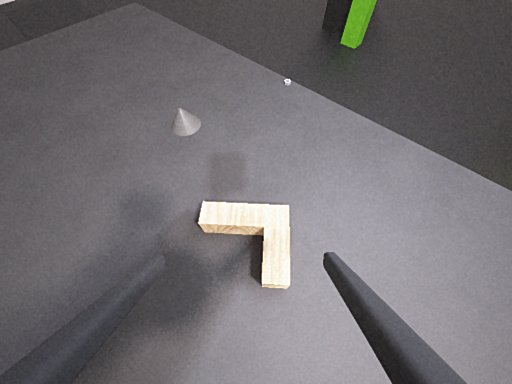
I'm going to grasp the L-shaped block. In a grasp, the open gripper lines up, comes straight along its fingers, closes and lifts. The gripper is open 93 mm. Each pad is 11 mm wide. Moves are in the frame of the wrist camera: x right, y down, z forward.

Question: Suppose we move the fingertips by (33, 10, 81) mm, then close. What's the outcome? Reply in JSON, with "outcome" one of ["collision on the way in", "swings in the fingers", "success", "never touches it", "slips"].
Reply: {"outcome": "success"}
